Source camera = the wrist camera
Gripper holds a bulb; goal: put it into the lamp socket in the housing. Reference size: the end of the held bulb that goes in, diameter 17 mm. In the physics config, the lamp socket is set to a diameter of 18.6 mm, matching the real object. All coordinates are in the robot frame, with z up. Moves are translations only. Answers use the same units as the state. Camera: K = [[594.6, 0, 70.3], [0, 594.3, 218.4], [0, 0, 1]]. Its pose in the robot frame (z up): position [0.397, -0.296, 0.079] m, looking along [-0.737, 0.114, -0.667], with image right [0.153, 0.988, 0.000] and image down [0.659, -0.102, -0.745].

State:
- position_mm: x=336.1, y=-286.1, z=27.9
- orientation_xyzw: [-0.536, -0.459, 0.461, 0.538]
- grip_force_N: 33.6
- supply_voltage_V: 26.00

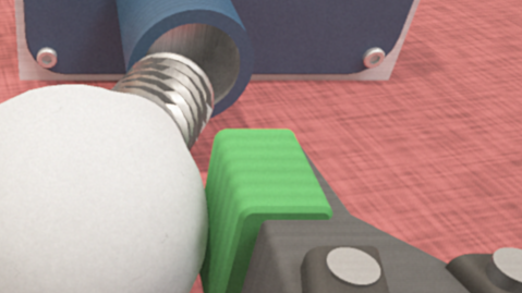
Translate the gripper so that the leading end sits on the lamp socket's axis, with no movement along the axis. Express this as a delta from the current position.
x=0.8, y=5.0, z=0.0
